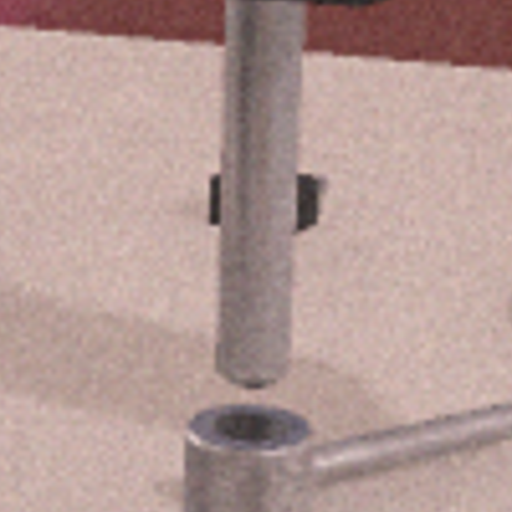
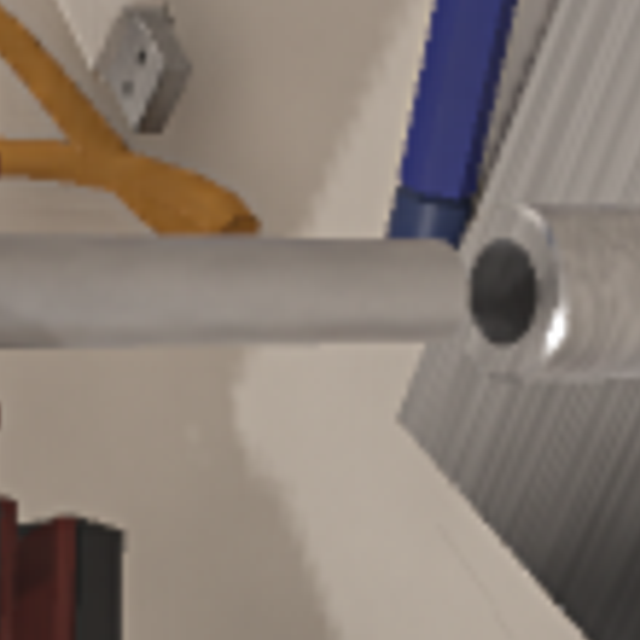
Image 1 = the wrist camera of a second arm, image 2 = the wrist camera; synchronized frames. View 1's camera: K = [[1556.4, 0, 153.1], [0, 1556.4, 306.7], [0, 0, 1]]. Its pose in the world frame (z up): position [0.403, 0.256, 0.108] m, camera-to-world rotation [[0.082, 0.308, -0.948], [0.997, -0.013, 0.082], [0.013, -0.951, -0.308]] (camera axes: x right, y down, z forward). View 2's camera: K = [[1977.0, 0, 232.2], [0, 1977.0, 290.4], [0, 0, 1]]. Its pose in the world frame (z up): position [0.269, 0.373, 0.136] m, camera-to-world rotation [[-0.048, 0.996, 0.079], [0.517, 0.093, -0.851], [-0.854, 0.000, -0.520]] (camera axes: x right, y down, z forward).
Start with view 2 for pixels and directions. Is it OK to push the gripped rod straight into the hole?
Yes. It's lined up and straight, so slide it straight in.
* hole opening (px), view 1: (249, 426)
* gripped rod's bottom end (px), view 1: (252, 379)
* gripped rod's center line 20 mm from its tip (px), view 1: (260, 152)
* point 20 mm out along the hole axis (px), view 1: (257, 204)
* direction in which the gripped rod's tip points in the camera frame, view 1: [-0.01, 0.95, 0.31]
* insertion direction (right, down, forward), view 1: [-0.01, 0.95, 0.31]
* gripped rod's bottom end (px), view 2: (448, 291)
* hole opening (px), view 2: (502, 292)
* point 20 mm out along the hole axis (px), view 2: (232, 292)
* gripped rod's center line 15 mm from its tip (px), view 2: (243, 291)
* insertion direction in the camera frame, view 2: [0.85, 0.00, 0.52]
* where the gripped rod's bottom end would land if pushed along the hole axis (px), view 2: (503, 291)
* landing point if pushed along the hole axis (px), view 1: (250, 426)
